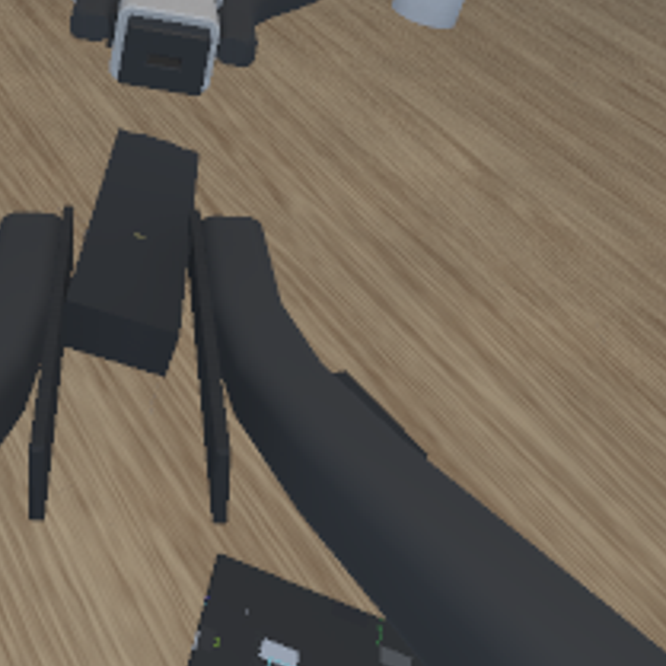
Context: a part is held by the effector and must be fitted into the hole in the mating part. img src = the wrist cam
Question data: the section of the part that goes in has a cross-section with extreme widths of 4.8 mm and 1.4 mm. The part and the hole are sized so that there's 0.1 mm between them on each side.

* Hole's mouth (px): (164, 61)
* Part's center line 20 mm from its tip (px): (143, 206)
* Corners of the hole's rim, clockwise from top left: (148, 53), (181, 59), (179, 69), (146, 63)
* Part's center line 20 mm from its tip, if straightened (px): (155, 209)
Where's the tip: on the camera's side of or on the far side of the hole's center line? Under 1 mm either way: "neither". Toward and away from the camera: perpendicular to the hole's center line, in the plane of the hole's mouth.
Far side
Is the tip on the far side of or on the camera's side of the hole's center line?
Far side
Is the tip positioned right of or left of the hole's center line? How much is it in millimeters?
1 mm left
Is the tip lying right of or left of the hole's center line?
Left
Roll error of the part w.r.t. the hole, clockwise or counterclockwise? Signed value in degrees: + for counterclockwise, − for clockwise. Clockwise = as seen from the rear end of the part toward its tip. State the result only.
-7
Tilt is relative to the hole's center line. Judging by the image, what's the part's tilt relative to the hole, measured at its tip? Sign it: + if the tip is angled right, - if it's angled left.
4°
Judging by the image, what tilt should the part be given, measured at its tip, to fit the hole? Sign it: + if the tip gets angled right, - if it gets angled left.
-4°
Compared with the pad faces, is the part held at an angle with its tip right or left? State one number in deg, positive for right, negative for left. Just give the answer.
5
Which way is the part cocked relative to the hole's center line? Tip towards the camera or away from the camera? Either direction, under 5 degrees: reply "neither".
neither
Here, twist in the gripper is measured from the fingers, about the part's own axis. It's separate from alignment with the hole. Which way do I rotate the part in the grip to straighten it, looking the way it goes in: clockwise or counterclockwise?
counterclockwise
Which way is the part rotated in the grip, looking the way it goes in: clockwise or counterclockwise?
clockwise
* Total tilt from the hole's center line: 4 degrees
